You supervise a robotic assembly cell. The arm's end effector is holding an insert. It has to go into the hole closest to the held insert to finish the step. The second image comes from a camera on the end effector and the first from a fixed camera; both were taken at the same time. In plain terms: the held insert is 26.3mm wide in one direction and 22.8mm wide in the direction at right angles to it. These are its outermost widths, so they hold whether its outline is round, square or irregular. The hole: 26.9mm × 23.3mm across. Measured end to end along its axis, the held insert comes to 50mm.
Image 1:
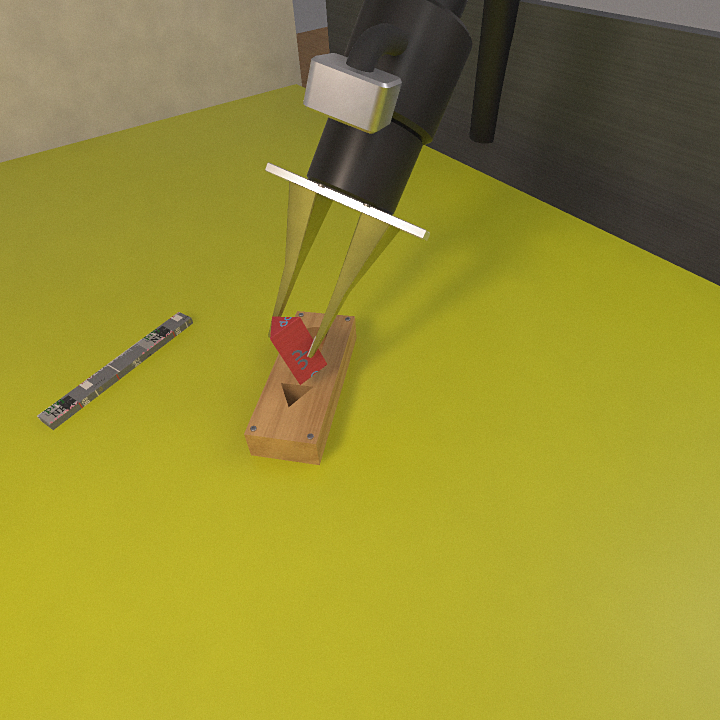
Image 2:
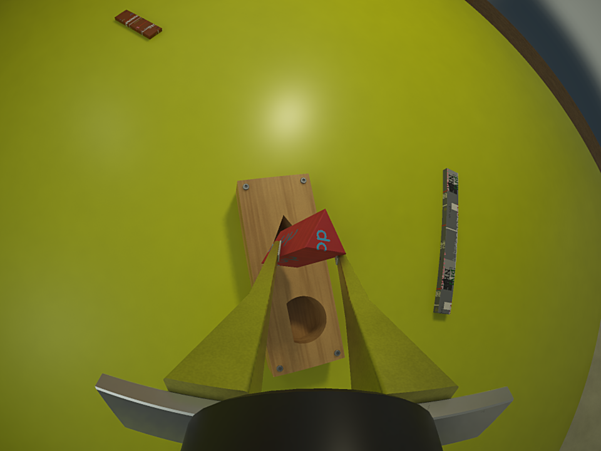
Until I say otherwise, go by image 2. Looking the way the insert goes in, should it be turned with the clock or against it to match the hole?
Against it
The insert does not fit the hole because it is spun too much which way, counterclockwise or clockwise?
clockwise
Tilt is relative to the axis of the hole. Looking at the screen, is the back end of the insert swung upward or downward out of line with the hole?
upward
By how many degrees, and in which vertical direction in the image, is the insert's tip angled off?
5° down
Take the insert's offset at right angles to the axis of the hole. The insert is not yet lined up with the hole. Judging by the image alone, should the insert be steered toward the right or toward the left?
Toward the right
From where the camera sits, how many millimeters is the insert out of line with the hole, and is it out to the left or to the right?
8 mm, to the left
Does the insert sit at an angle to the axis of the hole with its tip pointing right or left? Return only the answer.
left
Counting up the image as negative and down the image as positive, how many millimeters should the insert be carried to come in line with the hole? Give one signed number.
-14 mm
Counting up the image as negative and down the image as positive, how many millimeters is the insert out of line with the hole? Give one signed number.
+14 mm
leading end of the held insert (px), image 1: (309, 370)
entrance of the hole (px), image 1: (294, 392)
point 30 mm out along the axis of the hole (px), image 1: (288, 365)
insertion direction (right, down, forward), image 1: [0.05, 0.70, 0.71]
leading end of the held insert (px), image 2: (279, 254)
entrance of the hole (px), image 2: (287, 236)
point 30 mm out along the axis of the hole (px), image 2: (298, 228)
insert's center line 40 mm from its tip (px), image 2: (315, 240)
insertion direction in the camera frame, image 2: [-0.25, 0.19, 0.95]
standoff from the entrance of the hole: 13 mm
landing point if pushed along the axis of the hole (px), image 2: (276, 256)
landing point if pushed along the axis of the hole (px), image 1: (311, 382)
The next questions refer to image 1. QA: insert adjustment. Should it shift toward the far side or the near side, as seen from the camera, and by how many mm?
Near side, 7 mm
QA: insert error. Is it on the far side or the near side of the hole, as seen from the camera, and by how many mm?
Far side, 7 mm
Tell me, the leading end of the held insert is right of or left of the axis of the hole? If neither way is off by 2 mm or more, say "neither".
right
